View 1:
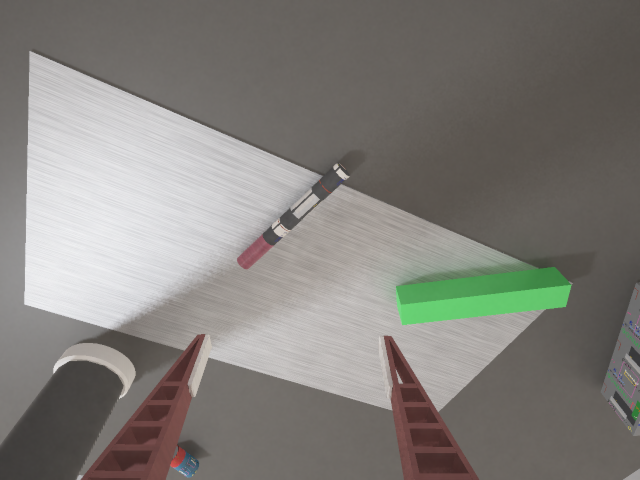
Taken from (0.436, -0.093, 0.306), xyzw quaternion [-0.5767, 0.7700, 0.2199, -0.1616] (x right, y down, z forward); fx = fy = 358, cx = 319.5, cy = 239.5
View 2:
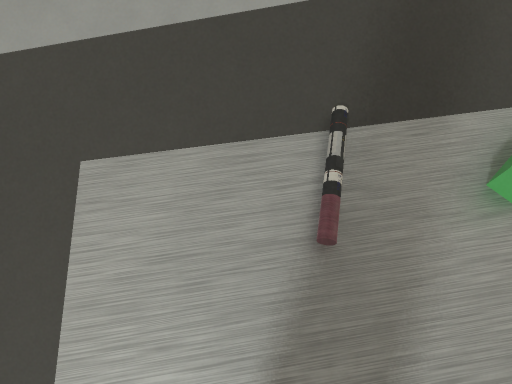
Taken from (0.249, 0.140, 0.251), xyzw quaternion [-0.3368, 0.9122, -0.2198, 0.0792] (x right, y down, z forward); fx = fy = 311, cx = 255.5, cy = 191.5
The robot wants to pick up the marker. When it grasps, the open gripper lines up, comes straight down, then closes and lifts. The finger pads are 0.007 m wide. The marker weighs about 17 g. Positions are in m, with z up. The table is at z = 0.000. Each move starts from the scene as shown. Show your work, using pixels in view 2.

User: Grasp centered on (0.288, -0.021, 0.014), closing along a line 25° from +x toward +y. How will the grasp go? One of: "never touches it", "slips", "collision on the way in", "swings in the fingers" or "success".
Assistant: Open fingertips: (301, 157) and (376, 174)
Their height above the table: 0.014 m
Way in: clear.
The fingers overlap it by 0.003 m from their tips.
They meet a corner or a slope.
That's too steep for friction to hold.
Answer: slips

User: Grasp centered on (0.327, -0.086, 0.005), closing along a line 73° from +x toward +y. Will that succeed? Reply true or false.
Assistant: Open fingertips: (314, 122) and (365, 94)
Their height above the table: 0.005 m
Way in: clear.
The fingers overlap it by 0.010 m from their tips.
They only catch its edge, so the first finger pushes it aside.
Answer: false

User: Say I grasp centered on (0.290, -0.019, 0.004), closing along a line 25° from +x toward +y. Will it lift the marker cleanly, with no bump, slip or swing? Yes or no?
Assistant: Open fingertips: (297, 163) and (370, 180)
Their height above the table: 0.004 m
Way in: clear.
The fingers overlap it by 0.012 m from their tips.
Width at the pads: 0.016 m
Once gripped, the pads press on it head-on.
Weight: about 17 g
Center of mass: (334, 169), 0.000 m horizontally from the middle of where it's gripped
The pads can hold that.
Answer: Yes

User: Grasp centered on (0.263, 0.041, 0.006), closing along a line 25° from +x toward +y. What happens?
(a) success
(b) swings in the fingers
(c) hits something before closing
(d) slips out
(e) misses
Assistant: Open fingertips: (280, 225) and (362, 246)
Their height above the table: 0.006 m
Way in: clear.
The fingers overlap it by 0.010 m from their tips.
Width at the pads: 0.015 m
Once gripped, the pads press on it head-on.
Weight: about 17 g
Center of mass: (334, 169), 0.065 m horizontally from the middle of where it's gripped
The pads can hold that.
Answer: a
